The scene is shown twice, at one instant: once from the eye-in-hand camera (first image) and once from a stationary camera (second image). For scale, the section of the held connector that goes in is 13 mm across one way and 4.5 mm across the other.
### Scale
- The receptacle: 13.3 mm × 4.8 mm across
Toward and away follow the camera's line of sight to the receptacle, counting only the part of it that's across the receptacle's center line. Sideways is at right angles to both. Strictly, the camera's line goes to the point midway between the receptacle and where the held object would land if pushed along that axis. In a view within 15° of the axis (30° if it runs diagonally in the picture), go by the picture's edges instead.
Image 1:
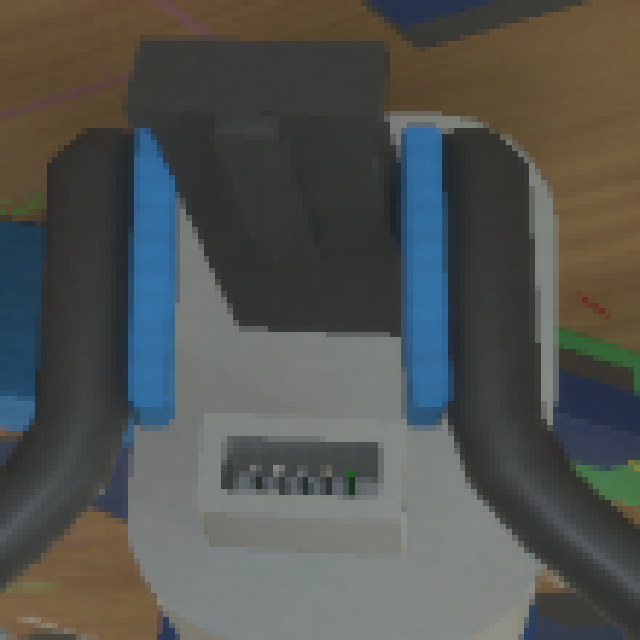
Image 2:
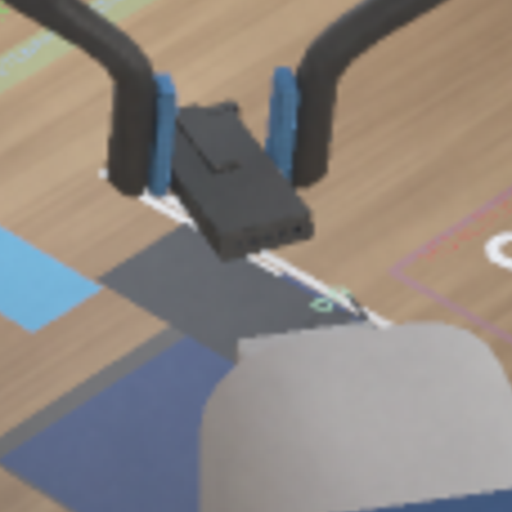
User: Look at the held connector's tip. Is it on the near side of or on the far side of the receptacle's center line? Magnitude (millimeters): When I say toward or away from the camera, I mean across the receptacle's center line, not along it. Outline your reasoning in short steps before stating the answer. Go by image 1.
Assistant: Image 1: tip at (331, 306), receptacle at (301, 466)
Image 2: tip at (267, 237), receptacle at (304, 357)
Let g be the gap along the axis, d the offset away from image 1's camera, and s the offset to the right in image 1
s ≈ 4.0 mm
In image 1 it looks 10.6 mm out along the axis: 0.29 g + 0.95 d - 0.04 s = 10.6
In image 2 it looks 15.9 mm out along the axis: 0.67 g - 0.64 d - 0.38 s = 15.9
Solving: g = 28.5 mm, d = 2.6 mm
Final answer: 2.6 mm to the far side
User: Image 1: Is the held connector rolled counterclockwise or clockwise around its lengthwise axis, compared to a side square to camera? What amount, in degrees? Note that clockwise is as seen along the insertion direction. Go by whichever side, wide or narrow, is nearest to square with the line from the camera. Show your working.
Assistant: Across its tip, its midline runs from (241, 301) to (424, 309)
Square to the camera, that would run from (243, 335) to (419, 276)
So it's rolled about 24° clockwise
Final answer: 24° clockwise
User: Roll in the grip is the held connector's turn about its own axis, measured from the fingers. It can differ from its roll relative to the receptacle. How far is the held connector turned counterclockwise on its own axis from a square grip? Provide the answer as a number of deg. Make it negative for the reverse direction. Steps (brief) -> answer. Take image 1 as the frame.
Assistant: Across its tip, its midline runs from (241, 301) to (424, 309)
Square in the fingers, that would run from (239, 313) to (424, 298)
So it's rolled about 8° clockwise
Final answer: -8
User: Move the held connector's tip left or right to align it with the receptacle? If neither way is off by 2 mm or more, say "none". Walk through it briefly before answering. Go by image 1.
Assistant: Tip at (331, 306), receptacle at (301, 466)
Gap along the axis ≈ 28.4 mm
Pushed straight in, it lands at (345, 431)
Its miss has a component of 48.3 px right
Scale that way ≈ 11.95 px/mm
Offset = 48.3 / 11.95 = 4.0 mm
Final answer: Left
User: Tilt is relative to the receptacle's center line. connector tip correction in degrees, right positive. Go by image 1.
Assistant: -6
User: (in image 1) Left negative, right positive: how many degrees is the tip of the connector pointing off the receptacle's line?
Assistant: 6°
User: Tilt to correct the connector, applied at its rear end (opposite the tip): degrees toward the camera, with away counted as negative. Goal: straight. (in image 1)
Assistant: 6°
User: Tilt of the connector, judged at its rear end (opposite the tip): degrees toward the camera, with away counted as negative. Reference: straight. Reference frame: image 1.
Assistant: -6°
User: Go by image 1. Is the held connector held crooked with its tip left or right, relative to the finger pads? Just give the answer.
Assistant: Right
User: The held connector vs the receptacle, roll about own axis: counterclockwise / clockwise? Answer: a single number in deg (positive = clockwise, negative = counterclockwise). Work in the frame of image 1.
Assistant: 3
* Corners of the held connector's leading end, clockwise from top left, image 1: (245, 273), (427, 281), (420, 339), (236, 330)
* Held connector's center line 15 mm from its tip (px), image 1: (295, 198)
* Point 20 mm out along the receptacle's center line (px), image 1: (286, 388)
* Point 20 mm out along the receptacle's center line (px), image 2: (259, 260)
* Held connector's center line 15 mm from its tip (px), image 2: (223, 179)
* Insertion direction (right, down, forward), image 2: [0.13, 0.47, -0.87]
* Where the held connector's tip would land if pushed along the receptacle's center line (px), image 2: (330, 374)
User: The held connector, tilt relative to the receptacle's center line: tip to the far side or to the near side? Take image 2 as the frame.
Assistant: Near side
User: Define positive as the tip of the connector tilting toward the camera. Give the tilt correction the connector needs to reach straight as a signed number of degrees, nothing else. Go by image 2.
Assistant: -2
